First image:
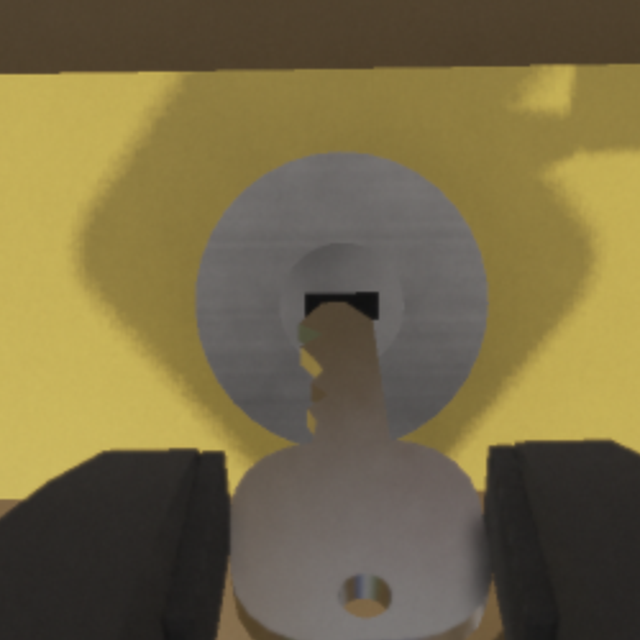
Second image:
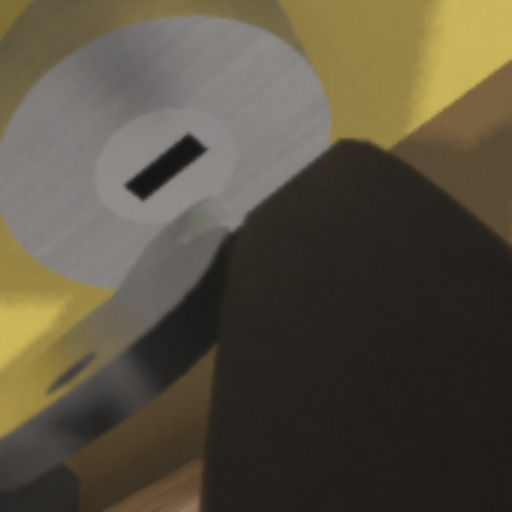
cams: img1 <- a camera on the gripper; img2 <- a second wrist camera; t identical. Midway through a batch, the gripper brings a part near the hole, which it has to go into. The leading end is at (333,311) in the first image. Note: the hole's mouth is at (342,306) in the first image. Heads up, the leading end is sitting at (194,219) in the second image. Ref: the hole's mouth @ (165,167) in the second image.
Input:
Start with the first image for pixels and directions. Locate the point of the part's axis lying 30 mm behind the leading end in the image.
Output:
(358,553)
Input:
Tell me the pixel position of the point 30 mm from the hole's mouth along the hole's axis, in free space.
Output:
(351,332)
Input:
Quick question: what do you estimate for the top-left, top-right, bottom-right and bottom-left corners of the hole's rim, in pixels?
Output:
(304,293), (379,292), (379,320), (305,321)
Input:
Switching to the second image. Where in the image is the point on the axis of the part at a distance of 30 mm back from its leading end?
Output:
(109,358)
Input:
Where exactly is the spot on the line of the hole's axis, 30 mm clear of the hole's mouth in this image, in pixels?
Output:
(252,423)
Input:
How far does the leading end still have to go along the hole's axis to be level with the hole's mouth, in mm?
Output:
7.9 mm
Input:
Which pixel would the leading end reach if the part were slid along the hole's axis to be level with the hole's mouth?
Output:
(174,161)
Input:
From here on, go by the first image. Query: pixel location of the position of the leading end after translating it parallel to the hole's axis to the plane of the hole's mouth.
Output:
(332,306)
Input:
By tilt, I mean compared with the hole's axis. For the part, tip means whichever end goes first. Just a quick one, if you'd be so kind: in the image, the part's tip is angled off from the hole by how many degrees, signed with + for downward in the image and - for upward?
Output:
-35°
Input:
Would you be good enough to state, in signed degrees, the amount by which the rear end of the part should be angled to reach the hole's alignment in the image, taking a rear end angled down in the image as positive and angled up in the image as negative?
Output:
-35°
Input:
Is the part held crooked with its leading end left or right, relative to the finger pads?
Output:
Left
